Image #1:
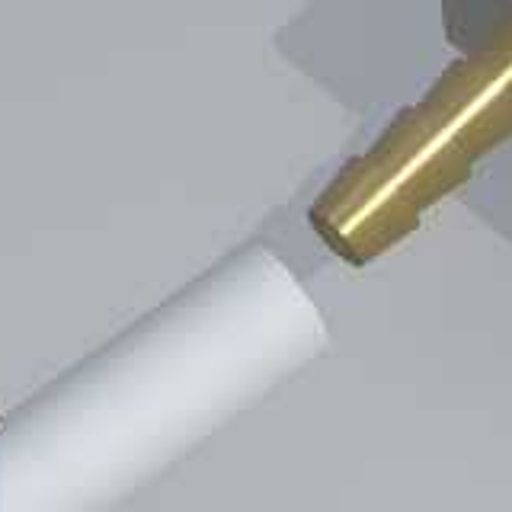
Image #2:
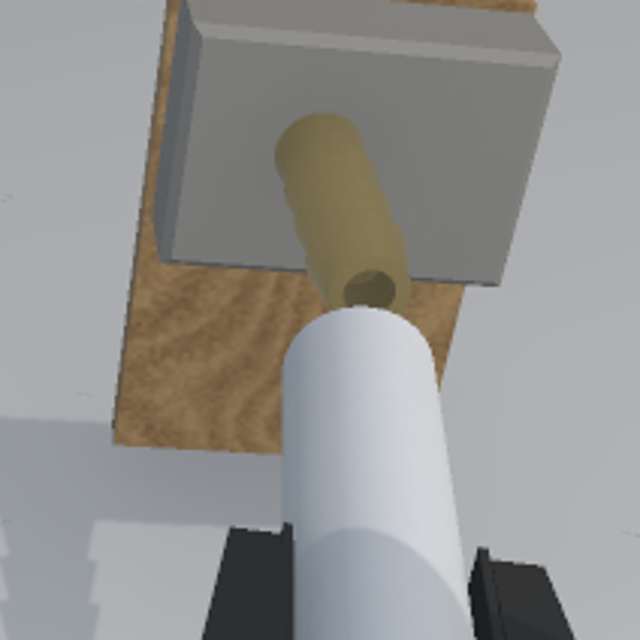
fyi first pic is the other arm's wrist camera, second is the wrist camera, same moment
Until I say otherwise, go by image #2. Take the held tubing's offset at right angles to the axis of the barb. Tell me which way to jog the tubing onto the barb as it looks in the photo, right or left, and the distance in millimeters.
Right, 2.7 millimeters
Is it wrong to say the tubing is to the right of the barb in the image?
Yes
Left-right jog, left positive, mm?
-2.7 mm
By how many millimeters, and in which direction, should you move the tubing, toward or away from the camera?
3.3 mm toward the camera
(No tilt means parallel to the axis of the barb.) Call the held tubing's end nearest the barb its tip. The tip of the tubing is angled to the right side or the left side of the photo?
It is angled to the right side.
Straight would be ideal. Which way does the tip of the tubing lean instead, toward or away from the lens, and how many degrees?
Away from the lens, 4°
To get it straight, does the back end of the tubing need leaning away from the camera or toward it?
Away from the camera
